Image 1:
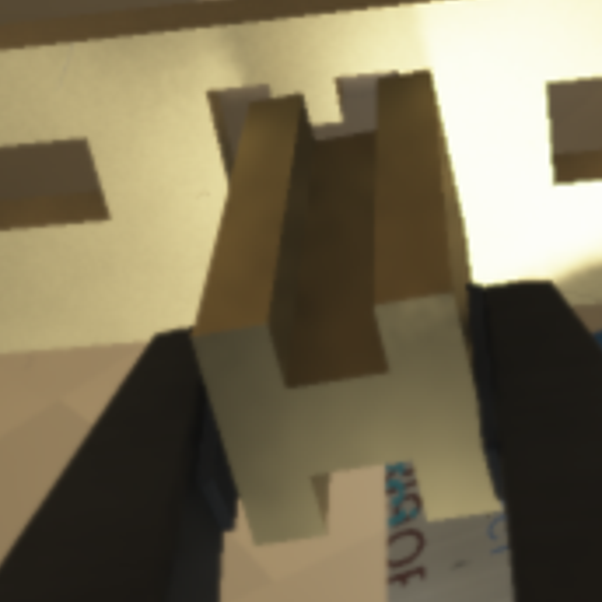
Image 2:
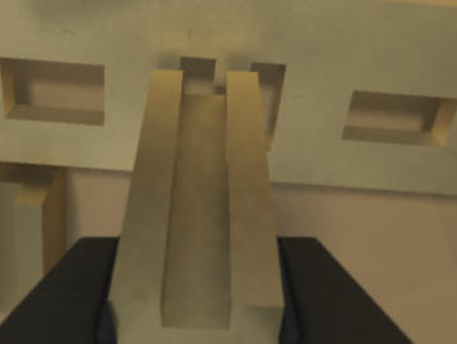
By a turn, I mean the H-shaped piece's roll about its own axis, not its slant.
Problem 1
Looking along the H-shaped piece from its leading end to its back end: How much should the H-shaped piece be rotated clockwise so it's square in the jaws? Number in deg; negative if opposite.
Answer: 0
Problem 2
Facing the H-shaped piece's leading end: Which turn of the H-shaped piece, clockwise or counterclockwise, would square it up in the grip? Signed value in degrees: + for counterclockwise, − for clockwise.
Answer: 0
